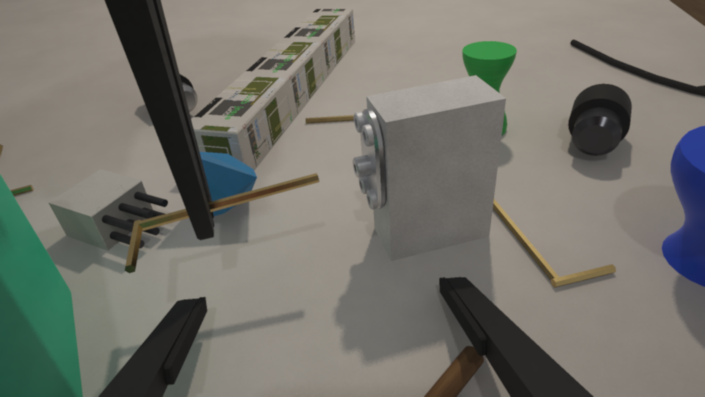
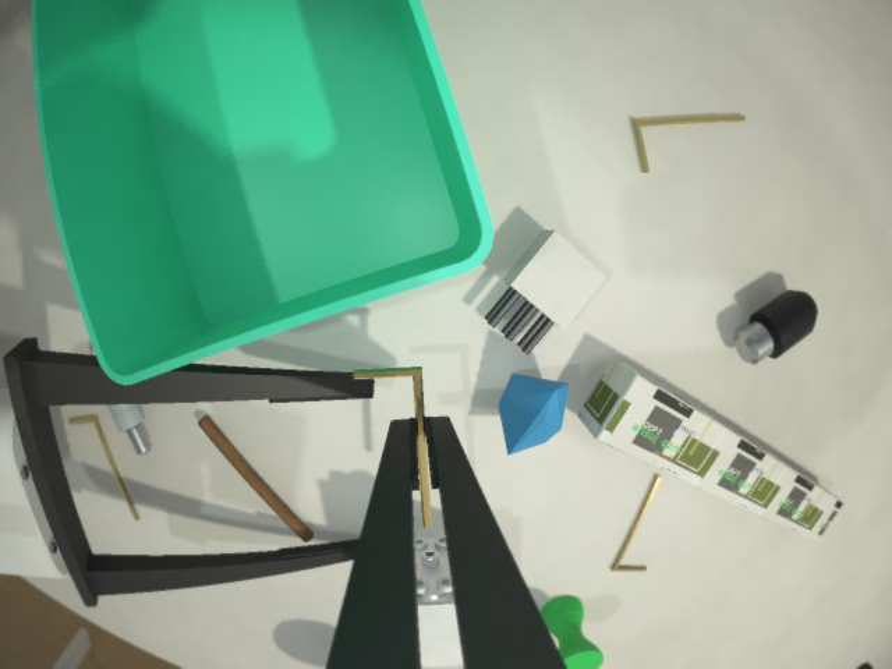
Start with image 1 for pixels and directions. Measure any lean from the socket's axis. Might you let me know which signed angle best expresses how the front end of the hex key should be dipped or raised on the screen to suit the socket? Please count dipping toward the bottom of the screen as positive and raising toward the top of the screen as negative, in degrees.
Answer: +3°

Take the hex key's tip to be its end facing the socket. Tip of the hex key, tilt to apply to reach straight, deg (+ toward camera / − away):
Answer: -3°

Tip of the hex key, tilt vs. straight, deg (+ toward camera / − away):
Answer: 3°
